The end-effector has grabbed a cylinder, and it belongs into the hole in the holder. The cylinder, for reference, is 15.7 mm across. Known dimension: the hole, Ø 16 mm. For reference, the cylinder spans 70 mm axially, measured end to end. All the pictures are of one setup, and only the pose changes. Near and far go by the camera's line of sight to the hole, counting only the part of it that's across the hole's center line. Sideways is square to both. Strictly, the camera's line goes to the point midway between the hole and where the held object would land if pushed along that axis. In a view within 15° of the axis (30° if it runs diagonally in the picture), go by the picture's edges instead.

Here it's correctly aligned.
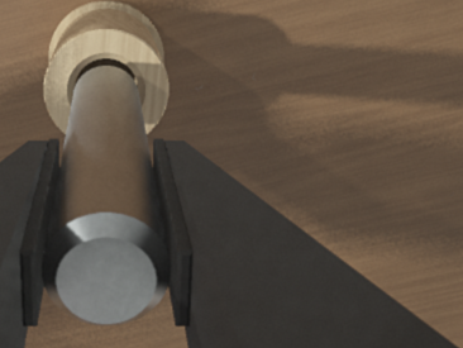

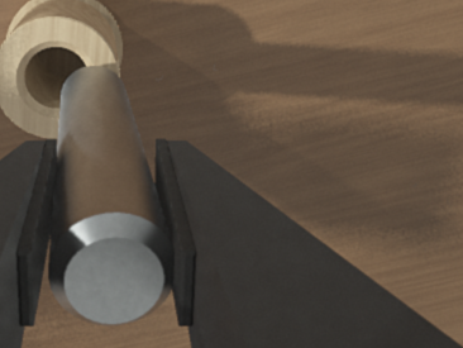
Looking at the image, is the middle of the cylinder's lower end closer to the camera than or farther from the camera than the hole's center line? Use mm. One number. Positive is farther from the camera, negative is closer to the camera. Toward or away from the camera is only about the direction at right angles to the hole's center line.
2
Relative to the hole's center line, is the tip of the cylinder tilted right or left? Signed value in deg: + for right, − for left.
-3
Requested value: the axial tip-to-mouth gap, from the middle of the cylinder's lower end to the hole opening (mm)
2 mm

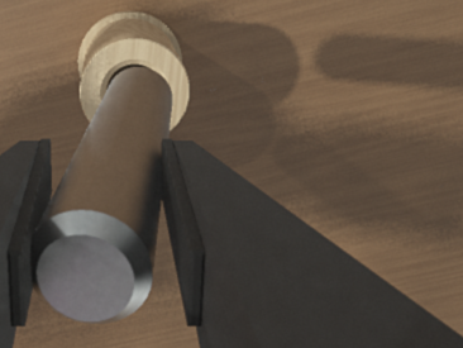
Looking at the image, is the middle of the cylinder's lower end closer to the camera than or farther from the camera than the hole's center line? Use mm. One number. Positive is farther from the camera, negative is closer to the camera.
-6
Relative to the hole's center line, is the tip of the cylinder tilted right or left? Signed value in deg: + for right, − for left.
9
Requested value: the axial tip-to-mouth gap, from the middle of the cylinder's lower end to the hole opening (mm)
21 mm

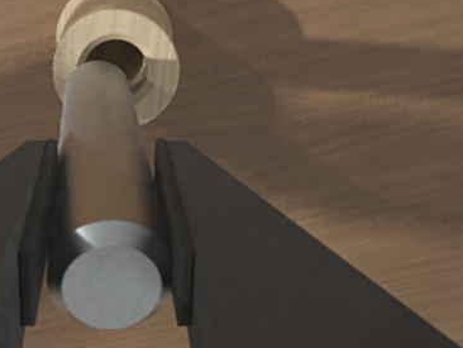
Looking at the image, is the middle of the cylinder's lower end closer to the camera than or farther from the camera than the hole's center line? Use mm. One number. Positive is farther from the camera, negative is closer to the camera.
3
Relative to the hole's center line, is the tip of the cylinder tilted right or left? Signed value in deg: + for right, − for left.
-2
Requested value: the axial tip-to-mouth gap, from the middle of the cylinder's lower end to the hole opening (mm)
3 mm

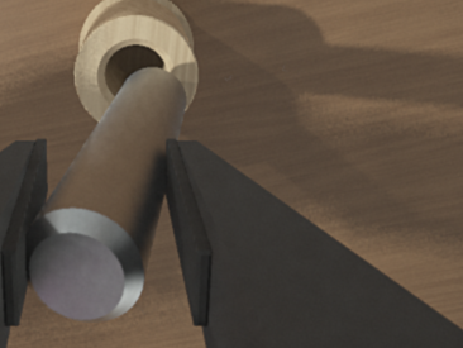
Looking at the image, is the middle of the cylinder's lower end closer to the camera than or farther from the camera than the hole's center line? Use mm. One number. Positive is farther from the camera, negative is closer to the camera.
3
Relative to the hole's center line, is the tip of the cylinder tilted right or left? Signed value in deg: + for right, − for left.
9
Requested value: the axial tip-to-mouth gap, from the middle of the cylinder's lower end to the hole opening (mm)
7 mm

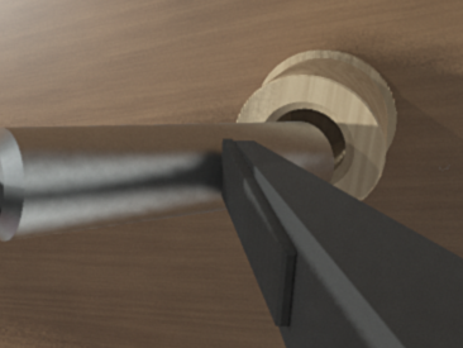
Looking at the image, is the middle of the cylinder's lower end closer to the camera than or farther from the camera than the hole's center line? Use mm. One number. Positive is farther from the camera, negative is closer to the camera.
1
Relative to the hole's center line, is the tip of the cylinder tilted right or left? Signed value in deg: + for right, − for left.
30
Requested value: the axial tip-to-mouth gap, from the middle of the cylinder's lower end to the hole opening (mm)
4 mm

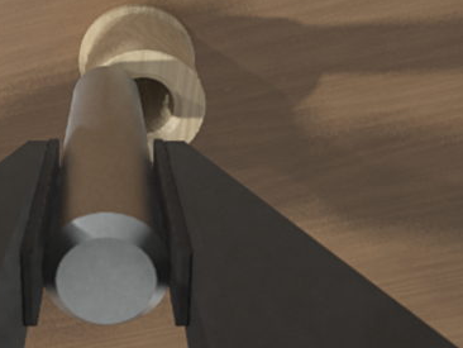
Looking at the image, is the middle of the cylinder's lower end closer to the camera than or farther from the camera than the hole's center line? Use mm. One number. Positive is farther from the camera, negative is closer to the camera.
-6
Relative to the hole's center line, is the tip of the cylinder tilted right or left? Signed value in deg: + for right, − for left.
-1
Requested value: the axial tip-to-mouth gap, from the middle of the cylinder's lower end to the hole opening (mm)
2 mm
